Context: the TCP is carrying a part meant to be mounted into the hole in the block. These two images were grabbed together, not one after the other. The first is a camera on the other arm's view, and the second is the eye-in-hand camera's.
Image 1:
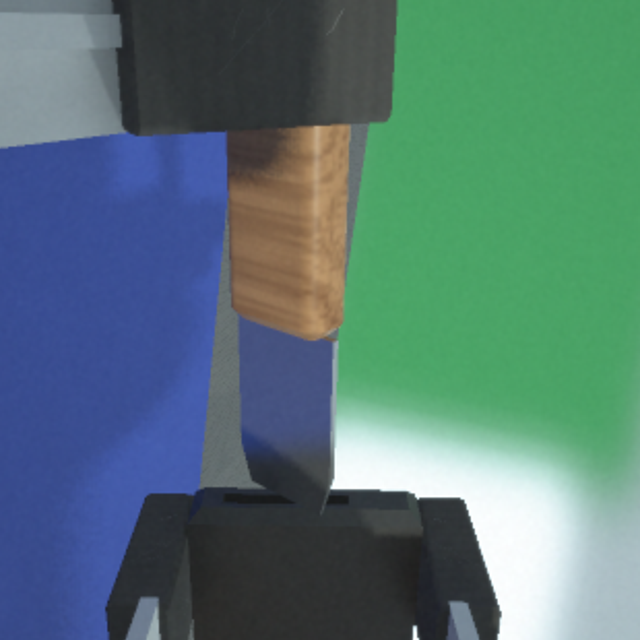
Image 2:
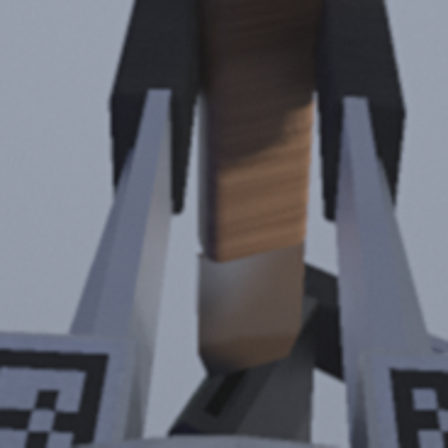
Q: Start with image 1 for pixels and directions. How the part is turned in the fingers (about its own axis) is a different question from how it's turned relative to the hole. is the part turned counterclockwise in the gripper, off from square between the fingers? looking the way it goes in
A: yes

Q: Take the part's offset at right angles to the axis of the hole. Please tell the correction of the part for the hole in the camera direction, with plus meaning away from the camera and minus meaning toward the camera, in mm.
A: +2.0 mm

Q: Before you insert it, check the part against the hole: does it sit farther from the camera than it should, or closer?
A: Closer

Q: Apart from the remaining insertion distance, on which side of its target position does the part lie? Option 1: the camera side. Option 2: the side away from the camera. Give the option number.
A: 1

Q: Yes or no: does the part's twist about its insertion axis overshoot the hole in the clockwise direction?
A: Yes

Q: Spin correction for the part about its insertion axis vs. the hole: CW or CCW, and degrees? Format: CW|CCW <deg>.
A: CCW 41

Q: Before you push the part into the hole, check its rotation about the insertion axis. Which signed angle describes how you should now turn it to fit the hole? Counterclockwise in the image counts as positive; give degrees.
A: +41°
